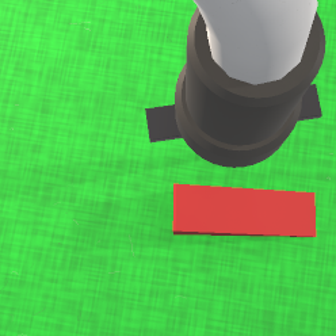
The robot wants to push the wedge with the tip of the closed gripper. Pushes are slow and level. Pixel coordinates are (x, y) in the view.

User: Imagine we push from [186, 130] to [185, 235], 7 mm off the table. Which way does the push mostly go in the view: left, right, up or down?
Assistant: down

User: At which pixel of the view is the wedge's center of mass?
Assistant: [225, 211]

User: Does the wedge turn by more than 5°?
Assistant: Yes
